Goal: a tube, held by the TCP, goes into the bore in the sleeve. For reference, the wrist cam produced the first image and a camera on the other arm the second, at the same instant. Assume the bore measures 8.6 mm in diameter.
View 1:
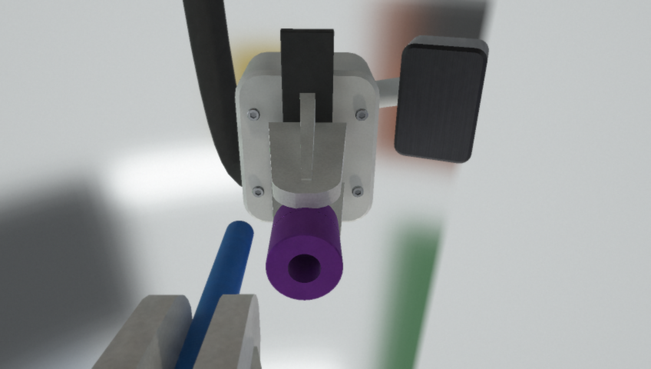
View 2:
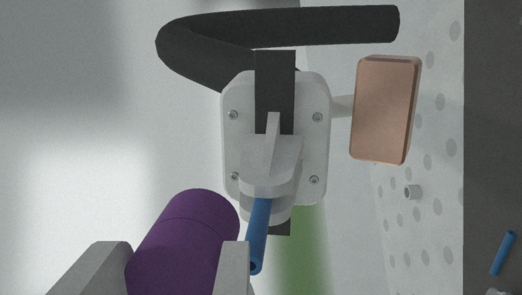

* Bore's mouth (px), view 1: [304, 268]
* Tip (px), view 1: [239, 233]
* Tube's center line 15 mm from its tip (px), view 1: [229, 266]
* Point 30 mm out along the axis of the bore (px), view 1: [302, 351]
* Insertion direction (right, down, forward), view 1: [-0.03, -0.37, 0.93]
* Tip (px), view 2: [250, 265]
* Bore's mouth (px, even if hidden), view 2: [202, 222]
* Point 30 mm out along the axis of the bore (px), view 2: [224, 173]
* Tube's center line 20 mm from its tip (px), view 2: [258, 226]
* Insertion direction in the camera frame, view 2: [-0.10, 0.35, -0.93]
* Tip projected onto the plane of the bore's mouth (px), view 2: [248, 273]
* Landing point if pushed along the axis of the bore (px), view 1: [241, 227]

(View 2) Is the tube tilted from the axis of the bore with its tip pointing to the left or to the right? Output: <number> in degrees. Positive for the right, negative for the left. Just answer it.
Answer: 0

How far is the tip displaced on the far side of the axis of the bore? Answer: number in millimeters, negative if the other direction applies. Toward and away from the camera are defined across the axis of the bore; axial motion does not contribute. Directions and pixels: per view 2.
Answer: +11.3

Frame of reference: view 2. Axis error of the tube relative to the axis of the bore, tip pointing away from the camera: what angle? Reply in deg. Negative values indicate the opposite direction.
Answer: 0
